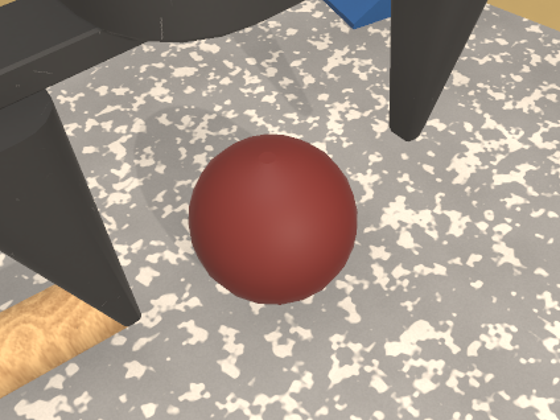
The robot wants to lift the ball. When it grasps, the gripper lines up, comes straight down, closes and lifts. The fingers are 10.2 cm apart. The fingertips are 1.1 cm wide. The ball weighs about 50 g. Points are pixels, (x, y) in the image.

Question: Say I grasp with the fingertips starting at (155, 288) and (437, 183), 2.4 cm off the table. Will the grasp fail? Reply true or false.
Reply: false
